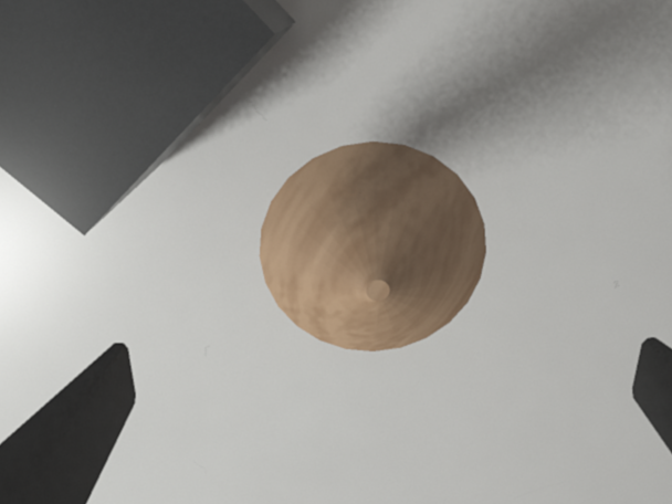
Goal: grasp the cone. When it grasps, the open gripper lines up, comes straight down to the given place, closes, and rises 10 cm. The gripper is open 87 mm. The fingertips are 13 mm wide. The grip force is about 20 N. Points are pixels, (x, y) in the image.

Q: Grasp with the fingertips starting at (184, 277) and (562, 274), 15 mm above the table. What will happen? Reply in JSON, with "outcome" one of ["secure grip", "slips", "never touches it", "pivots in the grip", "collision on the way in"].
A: {"outcome": "slips"}
